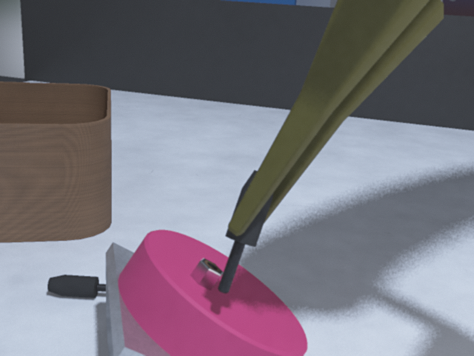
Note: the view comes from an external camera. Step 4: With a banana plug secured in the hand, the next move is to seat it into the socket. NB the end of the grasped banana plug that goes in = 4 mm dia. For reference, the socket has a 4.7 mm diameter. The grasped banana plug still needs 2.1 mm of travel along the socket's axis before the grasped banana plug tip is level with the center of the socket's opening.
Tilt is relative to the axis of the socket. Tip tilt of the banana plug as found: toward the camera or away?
As found, the tip is tilted 6.4° toward the camera.
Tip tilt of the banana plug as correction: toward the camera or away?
As correction, the tip should be tilted 6.4° away from the camera.
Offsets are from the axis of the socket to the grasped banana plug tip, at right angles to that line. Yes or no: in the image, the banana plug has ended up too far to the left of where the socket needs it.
No
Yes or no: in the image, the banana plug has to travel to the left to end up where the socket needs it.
Yes
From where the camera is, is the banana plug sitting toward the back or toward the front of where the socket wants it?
front
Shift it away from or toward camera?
Away
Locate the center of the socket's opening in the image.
(212, 266)
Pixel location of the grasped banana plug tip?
(222, 292)
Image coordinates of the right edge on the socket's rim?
(217, 269)
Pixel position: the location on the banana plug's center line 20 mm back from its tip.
(242, 235)
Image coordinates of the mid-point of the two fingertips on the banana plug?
(242, 229)
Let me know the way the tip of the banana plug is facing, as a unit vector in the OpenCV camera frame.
[-0.33, 0.94, -0.01]
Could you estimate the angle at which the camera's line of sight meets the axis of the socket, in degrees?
74.0°
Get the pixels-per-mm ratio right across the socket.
2.6
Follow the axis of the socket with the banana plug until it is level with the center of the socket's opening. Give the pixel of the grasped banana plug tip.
(219, 296)
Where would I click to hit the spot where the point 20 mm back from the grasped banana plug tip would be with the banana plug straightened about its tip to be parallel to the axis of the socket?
(256, 243)
